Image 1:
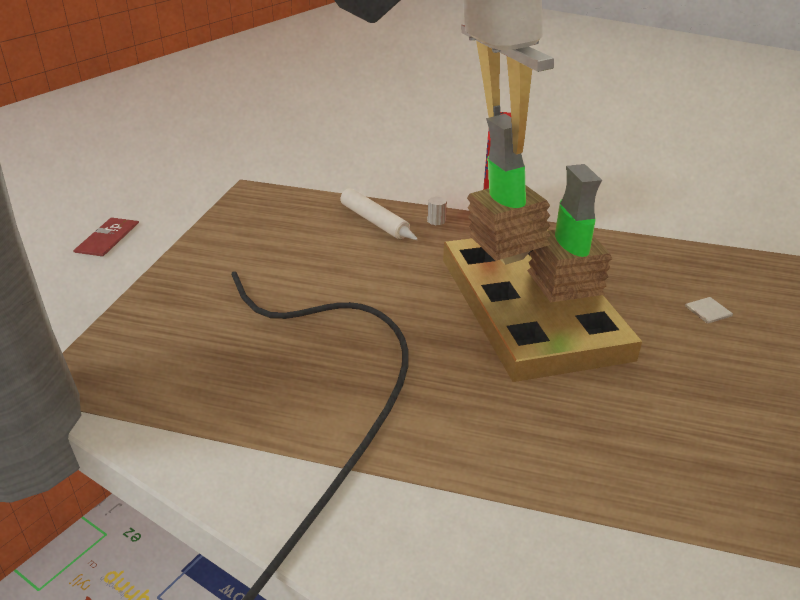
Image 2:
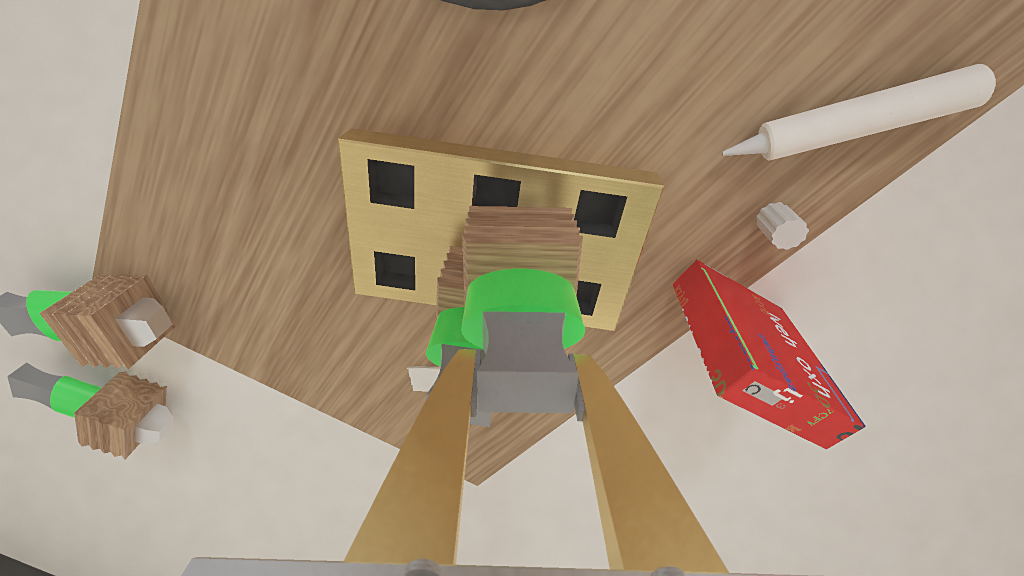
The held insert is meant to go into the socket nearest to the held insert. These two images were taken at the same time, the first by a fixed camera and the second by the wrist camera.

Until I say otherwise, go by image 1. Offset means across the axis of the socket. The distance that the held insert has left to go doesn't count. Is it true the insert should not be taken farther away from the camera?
Yes

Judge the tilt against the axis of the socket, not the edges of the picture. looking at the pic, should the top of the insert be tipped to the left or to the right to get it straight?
right

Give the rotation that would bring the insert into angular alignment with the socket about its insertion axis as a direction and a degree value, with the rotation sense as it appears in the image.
clockwise 6.0 deg

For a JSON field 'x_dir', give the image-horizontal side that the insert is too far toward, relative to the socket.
right

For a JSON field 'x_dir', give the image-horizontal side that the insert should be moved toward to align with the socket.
left

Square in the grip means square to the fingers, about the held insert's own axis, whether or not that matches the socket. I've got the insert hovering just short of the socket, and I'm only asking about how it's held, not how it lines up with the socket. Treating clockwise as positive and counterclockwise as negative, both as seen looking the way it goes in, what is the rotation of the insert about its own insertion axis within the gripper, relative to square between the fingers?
-2.3°

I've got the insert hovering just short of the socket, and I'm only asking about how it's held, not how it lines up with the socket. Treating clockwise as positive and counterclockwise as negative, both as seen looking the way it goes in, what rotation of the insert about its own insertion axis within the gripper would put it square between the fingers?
2.3°

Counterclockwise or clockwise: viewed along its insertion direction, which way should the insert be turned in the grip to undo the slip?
It should be turned clockwise in the grip.
